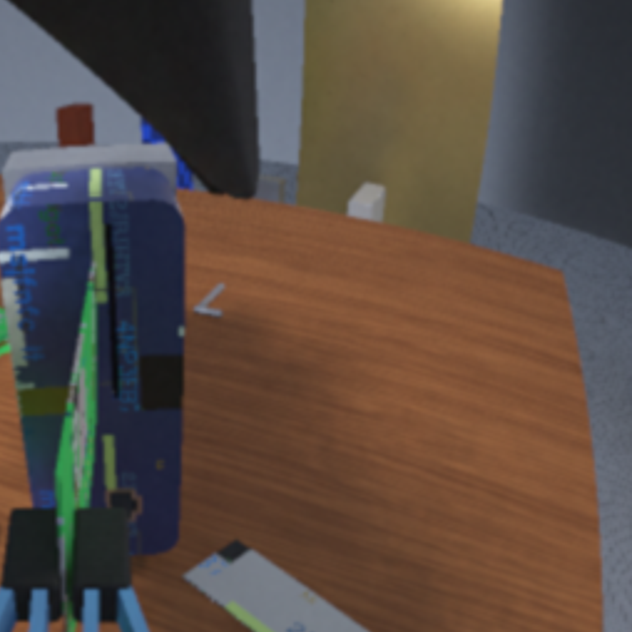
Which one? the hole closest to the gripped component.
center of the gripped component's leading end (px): [94, 353]
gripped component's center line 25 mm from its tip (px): [87, 403]
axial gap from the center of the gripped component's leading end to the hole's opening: 8.5 mm
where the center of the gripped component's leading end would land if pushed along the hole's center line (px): [94, 339]
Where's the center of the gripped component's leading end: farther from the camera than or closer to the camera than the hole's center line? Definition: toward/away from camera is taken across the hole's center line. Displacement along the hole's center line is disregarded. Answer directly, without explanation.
farther
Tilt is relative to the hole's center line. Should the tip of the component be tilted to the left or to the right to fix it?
The tip should be tilted to the left.
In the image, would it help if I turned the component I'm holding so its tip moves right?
No
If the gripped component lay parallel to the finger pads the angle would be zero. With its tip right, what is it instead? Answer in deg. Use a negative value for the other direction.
4
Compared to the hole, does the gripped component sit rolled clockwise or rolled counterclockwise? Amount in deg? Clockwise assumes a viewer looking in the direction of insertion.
3° clockwise
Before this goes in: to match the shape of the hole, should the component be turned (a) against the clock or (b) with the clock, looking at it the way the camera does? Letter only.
a
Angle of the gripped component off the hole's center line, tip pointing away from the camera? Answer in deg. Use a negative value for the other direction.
-1
